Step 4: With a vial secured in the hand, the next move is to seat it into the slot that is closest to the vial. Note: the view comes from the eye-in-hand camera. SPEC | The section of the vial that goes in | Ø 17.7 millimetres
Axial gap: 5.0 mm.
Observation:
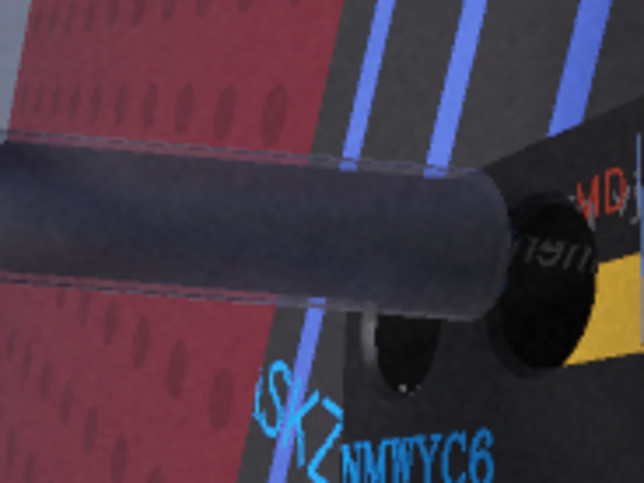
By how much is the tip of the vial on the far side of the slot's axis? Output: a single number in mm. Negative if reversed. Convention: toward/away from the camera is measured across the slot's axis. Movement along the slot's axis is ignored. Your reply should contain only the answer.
5
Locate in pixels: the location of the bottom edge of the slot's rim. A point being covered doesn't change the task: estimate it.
(522, 366)
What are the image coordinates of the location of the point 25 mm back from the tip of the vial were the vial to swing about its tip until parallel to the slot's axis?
(264, 207)
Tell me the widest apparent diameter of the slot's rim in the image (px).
167
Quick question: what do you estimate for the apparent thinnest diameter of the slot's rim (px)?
98
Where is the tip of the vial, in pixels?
(474, 244)
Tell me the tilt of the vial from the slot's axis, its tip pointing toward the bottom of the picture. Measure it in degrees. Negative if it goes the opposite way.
-5.2
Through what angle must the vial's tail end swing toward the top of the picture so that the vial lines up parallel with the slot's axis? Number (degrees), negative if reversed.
5.2
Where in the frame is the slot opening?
(536, 284)
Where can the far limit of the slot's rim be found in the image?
(491, 275)
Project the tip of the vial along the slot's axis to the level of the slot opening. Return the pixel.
(517, 252)
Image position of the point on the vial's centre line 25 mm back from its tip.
(263, 227)
